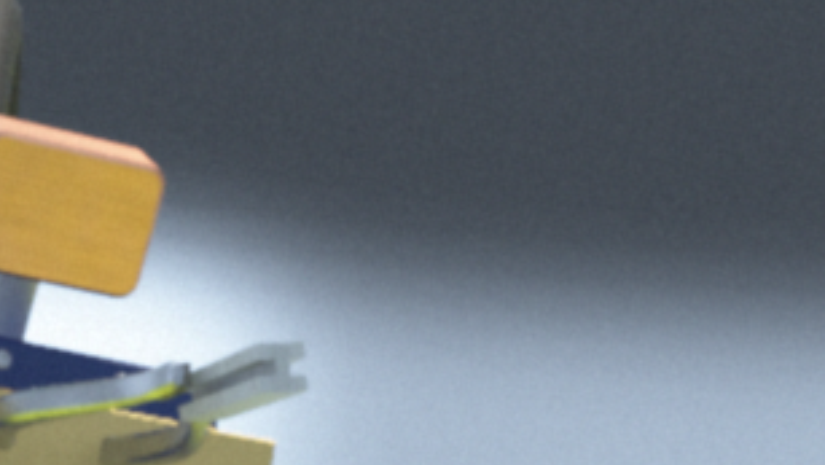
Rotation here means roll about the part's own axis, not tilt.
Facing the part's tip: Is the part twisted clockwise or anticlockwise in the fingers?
Anticlockwise
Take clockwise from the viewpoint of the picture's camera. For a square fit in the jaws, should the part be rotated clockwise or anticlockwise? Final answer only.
Clockwise
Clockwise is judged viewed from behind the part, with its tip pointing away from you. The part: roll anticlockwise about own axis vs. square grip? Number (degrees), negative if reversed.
-13
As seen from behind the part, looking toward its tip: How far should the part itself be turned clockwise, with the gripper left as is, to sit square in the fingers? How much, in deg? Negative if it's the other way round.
-13
